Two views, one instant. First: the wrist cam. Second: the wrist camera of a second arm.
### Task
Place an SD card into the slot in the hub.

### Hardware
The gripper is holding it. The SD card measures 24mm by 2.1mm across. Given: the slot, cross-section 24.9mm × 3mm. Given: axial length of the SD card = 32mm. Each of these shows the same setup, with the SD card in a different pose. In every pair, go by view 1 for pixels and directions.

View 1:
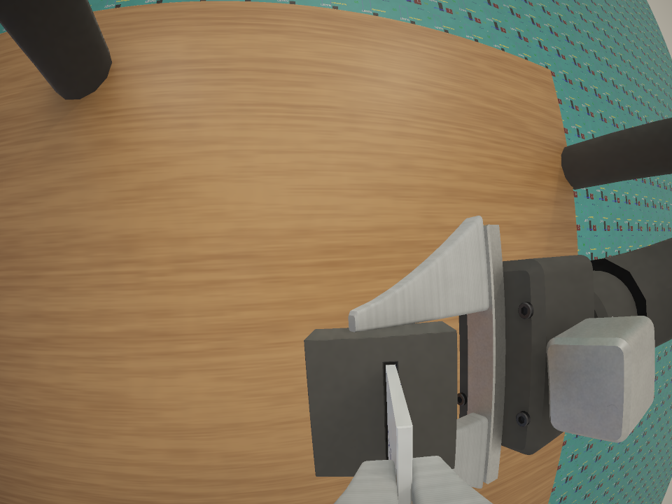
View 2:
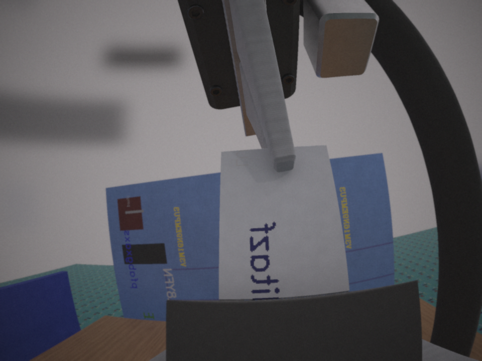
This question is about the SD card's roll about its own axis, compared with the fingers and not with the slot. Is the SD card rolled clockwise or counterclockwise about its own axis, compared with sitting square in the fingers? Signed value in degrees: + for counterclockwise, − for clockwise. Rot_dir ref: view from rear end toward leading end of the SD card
0
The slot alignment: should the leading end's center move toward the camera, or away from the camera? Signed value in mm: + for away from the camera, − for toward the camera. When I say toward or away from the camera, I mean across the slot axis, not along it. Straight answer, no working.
0
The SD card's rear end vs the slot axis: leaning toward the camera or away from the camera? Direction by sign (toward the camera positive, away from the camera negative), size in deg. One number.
0
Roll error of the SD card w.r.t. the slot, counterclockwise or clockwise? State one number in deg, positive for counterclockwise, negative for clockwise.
0
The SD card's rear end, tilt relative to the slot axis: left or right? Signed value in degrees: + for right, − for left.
0

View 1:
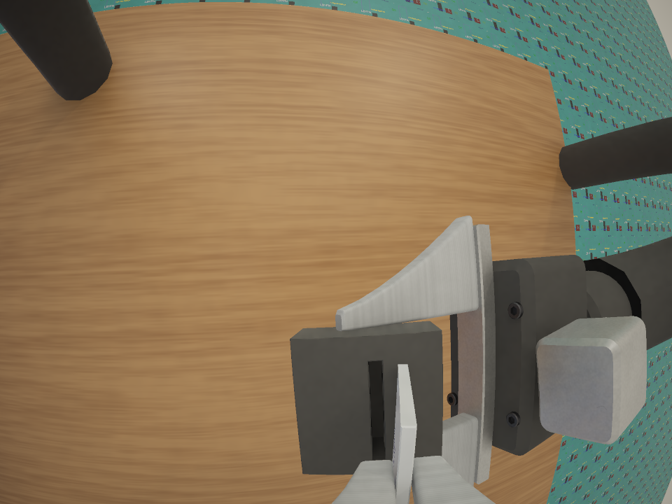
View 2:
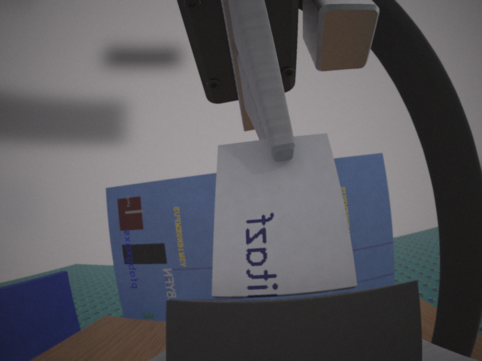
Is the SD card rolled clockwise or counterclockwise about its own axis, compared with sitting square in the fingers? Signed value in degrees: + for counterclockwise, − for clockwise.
-4
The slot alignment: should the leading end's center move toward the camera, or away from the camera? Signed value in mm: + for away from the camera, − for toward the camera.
-1
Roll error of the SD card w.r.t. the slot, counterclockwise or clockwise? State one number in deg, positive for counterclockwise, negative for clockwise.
-4
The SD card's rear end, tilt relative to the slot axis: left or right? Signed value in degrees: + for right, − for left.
-4

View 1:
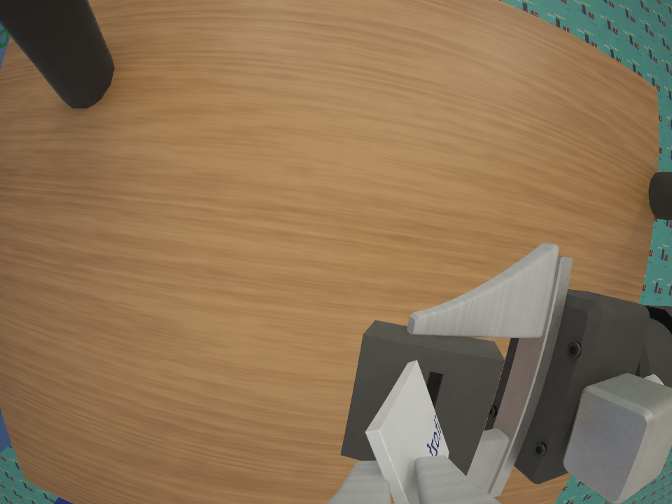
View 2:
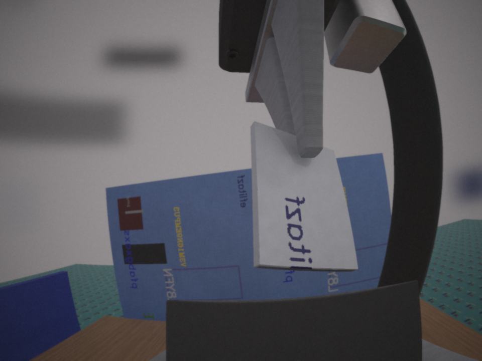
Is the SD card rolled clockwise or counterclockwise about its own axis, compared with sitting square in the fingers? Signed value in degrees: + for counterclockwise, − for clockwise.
18
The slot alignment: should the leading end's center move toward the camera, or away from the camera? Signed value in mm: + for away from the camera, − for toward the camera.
5
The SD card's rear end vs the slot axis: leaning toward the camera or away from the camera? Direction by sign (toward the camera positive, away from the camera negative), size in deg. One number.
1
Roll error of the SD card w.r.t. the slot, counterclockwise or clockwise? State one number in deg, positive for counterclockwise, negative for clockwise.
31
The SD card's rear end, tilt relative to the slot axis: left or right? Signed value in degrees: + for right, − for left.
-5

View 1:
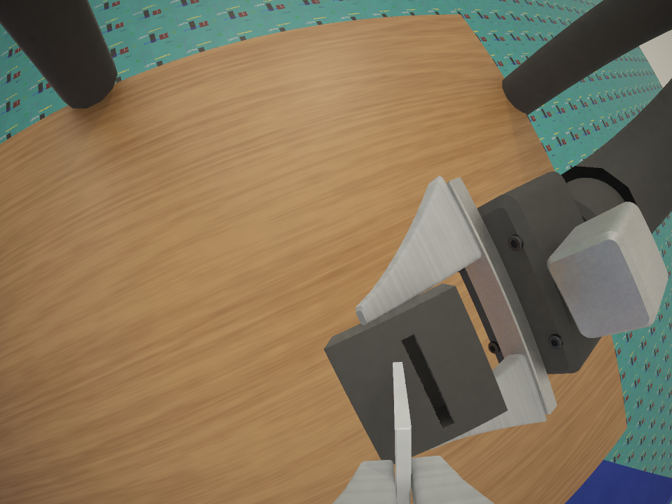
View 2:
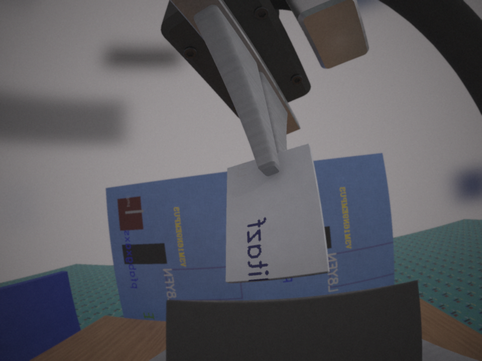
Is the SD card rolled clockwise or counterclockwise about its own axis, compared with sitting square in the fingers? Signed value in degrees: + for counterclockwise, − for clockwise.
0
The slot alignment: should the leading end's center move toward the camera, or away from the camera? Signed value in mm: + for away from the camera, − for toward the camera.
-3
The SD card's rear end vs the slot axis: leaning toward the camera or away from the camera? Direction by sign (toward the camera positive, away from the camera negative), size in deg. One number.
0
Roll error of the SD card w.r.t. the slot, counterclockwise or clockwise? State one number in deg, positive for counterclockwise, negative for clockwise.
-22
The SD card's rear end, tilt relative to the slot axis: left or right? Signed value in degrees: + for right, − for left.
-2

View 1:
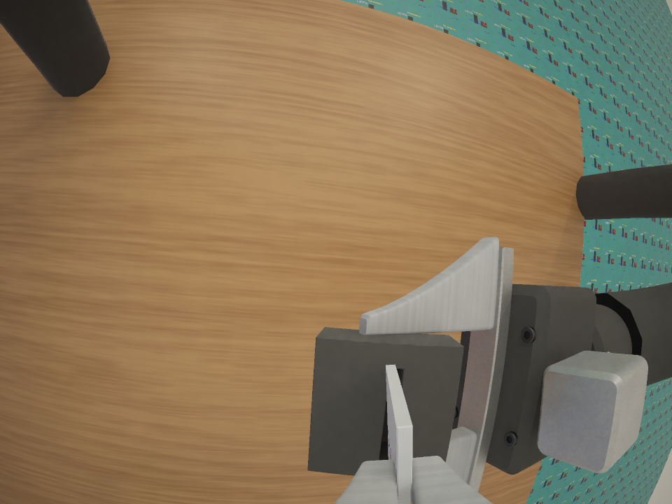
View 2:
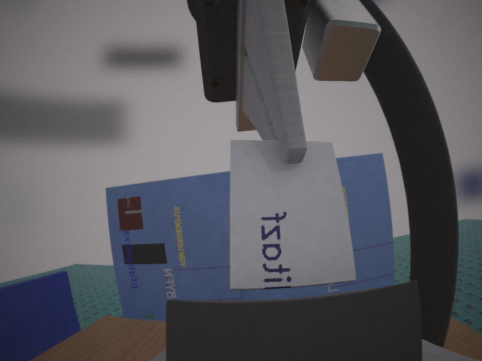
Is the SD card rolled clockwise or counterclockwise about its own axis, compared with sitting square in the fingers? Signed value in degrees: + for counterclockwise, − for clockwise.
0
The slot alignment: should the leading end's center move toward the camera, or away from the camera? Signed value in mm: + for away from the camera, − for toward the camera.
2
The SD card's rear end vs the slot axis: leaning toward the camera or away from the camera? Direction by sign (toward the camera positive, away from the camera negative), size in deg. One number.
0
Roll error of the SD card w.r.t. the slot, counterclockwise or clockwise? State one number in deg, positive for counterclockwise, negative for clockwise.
8
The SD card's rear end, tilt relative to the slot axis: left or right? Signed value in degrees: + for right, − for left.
0
